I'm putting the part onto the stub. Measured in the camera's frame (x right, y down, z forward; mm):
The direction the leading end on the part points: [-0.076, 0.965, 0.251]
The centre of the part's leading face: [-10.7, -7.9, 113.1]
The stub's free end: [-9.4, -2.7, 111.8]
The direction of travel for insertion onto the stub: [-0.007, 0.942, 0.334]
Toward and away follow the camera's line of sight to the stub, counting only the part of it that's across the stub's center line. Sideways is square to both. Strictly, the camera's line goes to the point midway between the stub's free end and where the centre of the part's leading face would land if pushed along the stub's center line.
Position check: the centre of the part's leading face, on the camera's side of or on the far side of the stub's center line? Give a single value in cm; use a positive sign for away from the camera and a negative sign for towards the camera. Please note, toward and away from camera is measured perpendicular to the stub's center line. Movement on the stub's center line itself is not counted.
0.3
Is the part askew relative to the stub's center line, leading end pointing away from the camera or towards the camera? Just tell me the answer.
towards
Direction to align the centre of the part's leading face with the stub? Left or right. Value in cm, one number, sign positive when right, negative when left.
0.1
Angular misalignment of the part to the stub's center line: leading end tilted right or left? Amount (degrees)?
4.4° left
